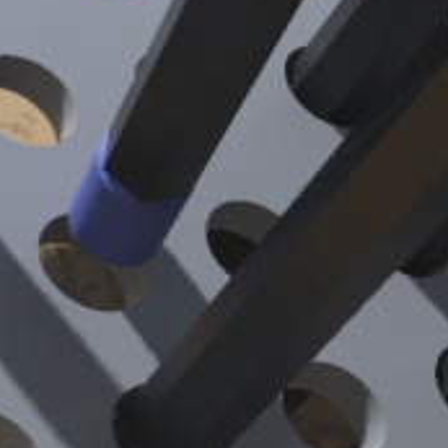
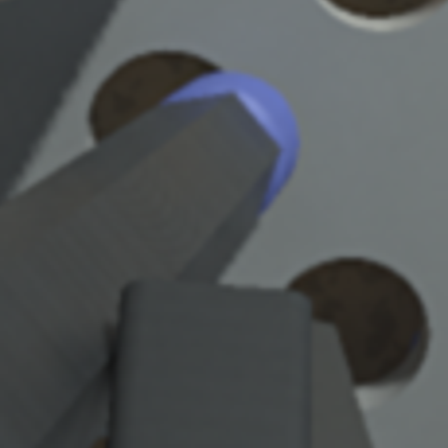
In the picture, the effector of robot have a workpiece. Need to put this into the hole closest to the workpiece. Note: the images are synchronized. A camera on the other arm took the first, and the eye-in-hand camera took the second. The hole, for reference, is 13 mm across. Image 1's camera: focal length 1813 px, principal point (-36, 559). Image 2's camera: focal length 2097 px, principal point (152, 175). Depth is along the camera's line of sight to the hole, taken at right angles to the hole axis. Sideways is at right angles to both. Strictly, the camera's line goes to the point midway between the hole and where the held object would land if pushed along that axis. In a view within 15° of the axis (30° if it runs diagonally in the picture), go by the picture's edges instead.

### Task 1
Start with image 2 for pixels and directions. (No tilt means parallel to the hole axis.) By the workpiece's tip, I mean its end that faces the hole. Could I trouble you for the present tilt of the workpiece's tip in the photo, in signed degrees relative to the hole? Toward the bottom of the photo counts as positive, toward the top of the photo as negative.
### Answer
+6°
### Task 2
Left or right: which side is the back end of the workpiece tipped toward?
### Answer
Left
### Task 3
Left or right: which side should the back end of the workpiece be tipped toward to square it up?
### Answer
Right
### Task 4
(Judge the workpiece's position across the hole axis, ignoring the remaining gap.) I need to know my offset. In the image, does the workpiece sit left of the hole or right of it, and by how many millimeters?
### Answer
Right of it, 4.9 mm
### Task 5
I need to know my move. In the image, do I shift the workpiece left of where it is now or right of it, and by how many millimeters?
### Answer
Left of it, 4.9 mm
